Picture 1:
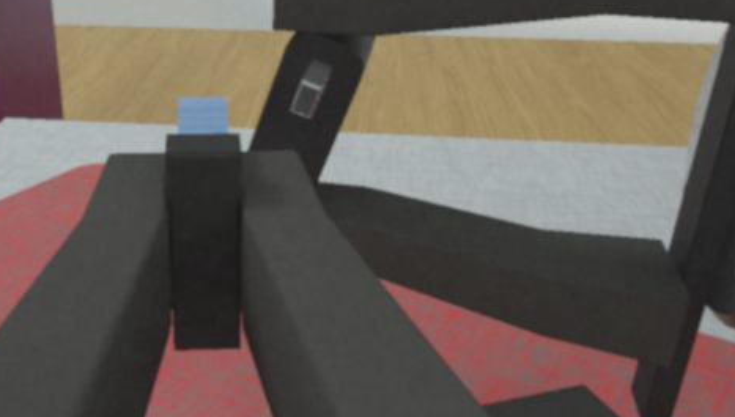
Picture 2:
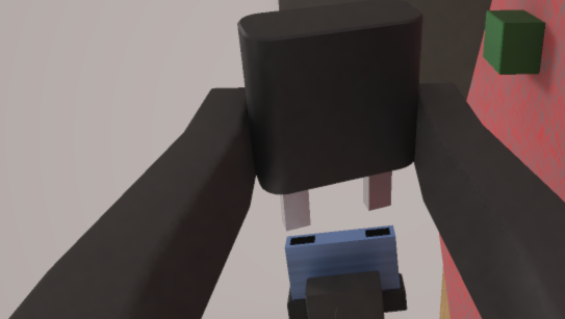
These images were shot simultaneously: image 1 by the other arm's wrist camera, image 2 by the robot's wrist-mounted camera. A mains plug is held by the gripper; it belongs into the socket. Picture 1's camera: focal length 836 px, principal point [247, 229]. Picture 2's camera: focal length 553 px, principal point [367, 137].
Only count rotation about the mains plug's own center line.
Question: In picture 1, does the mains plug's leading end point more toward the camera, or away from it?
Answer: Toward

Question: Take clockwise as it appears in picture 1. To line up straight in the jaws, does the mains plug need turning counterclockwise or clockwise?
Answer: Counterclockwise

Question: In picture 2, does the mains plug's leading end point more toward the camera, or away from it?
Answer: Away

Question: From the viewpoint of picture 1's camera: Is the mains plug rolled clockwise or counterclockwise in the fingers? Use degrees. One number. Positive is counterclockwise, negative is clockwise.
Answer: -18.0

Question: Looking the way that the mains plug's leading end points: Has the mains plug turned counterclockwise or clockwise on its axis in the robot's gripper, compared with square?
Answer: Counterclockwise
